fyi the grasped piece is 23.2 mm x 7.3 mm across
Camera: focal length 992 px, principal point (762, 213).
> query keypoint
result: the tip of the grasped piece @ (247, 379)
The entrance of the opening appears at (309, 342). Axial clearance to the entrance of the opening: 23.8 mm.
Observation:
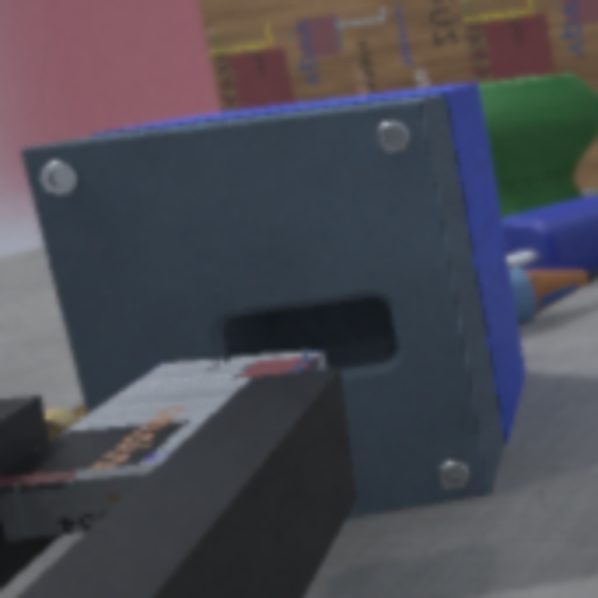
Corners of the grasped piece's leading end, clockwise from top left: (166, 367), (321, 354), (325, 391), (172, 404)
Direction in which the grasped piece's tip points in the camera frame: [-0.14, -0.17, 0.98]

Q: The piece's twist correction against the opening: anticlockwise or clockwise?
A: The twist correction is anticlockwise.

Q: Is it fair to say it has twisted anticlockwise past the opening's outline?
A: No

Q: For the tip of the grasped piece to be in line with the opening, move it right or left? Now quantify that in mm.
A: 1.9 mm right

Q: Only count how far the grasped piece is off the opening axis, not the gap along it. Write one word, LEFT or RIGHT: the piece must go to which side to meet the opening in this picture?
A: RIGHT
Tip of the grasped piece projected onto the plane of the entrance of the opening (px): (296, 334)
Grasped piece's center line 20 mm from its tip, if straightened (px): (192, 429)
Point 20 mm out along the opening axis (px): (270, 380)
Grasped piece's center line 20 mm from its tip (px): (189, 430)
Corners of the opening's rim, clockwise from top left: (215, 321), (386, 296), (399, 363), (231, 389)
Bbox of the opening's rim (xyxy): [215, 296, 399, 389]

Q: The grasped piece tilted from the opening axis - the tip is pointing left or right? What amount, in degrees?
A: 1 degree right
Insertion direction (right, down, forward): [-0.15, -0.16, 0.98]
